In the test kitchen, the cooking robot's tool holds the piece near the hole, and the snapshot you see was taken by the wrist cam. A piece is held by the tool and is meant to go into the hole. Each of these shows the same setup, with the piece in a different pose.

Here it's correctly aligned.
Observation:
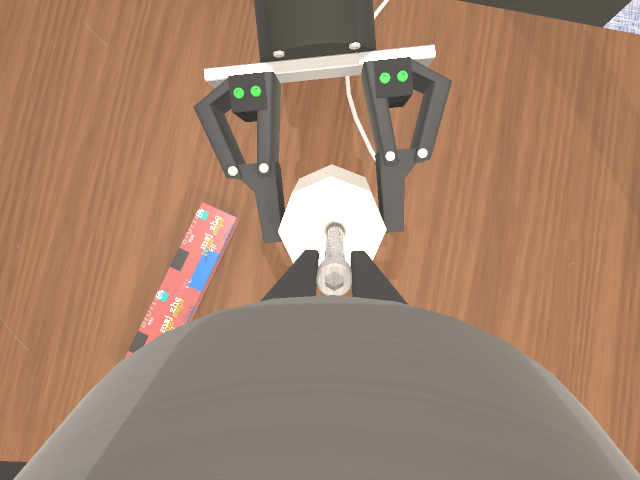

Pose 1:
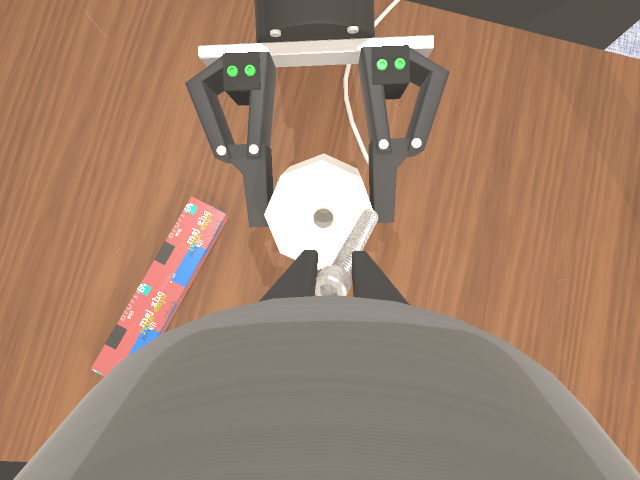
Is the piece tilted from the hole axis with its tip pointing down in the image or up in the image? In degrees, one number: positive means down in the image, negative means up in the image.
-16

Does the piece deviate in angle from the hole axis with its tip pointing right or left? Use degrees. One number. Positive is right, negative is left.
18

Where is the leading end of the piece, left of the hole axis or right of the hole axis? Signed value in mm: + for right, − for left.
21.1

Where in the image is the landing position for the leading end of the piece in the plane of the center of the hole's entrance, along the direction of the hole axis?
(369, 215)

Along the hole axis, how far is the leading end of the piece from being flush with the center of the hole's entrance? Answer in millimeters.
Unclear when looking along the axis: probably 0 to 4 mm. A look from the side would help.

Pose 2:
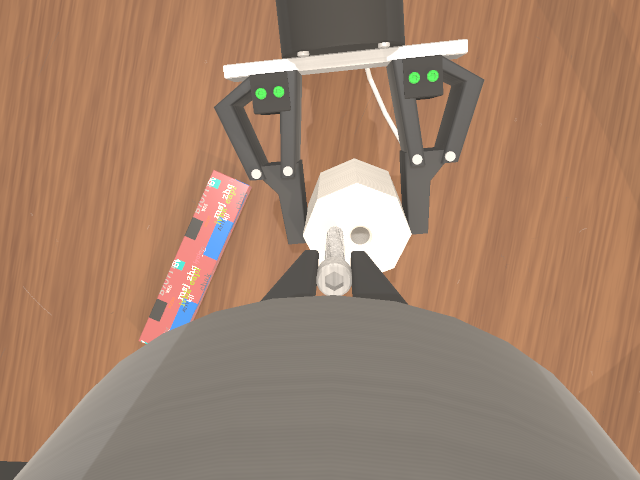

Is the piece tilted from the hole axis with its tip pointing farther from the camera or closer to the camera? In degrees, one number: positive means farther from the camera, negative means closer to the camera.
9

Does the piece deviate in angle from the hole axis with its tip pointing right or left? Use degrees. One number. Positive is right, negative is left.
-1

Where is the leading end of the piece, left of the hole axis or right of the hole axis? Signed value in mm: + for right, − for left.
-11.6

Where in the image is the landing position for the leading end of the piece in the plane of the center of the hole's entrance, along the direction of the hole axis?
(335, 231)

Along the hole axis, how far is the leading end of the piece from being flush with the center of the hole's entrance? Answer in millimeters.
3.4 mm

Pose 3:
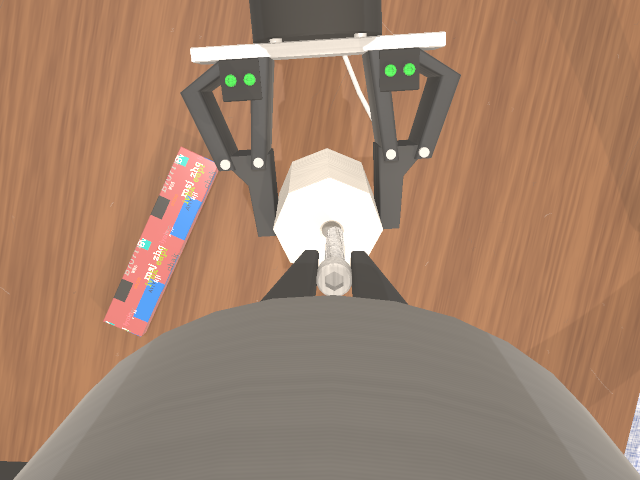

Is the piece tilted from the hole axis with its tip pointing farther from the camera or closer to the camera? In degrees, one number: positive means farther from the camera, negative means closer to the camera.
13

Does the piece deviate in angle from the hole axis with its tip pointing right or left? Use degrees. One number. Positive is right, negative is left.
2

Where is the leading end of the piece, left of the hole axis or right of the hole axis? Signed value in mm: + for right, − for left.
1.5

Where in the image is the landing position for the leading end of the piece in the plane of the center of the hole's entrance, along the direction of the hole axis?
(335, 232)

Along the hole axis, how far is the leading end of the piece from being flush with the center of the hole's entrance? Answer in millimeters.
1.6 mm
